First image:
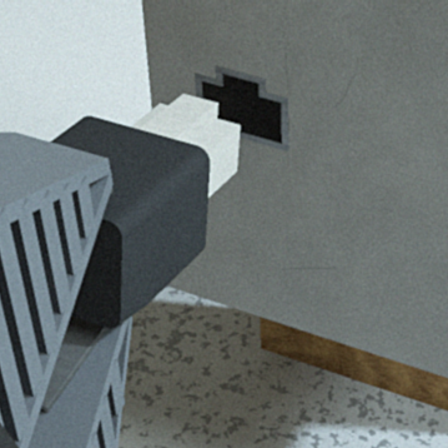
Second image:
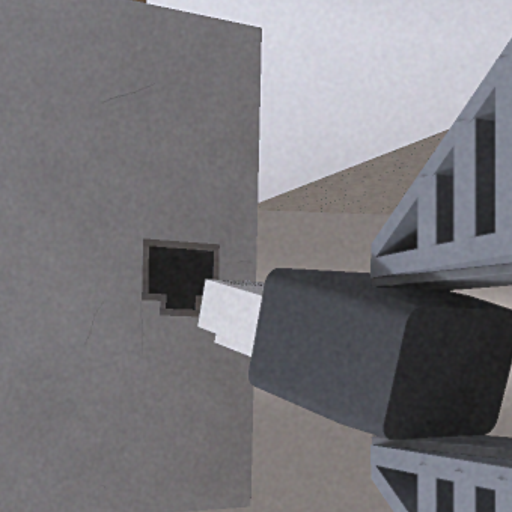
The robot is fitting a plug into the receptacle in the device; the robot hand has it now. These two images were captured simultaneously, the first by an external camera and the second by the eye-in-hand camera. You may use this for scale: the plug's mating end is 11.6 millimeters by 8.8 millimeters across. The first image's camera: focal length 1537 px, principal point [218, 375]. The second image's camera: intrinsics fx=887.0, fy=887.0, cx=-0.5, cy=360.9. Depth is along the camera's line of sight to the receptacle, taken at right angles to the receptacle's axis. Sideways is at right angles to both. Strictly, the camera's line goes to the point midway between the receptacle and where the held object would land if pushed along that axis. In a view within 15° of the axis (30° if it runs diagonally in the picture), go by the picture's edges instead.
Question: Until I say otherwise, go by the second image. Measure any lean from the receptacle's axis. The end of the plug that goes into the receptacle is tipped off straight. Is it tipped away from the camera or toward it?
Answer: away
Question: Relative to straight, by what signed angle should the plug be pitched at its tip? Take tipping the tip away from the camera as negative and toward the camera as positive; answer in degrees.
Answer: +2°
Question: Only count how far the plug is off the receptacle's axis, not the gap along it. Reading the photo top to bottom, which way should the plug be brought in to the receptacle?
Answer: Toward the top
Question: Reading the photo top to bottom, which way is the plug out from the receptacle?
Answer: Toward the bottom
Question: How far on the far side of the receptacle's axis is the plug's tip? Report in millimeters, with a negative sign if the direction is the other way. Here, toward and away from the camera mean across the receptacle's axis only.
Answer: -0.9
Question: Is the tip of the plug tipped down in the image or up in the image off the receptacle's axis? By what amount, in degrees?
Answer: Up, 14°
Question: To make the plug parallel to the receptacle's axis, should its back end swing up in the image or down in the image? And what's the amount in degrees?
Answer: Up, 14°
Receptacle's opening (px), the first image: [242, 112]
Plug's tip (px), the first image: [199, 136]
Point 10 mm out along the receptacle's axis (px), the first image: [209, 155]
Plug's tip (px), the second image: [234, 303]
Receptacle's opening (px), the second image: [181, 271]
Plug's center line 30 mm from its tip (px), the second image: [407, 359]
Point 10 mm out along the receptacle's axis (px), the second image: [223, 267]
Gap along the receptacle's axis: 12.8 mm
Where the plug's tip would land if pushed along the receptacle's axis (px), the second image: [179, 306]
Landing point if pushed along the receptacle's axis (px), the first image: [242, 81]
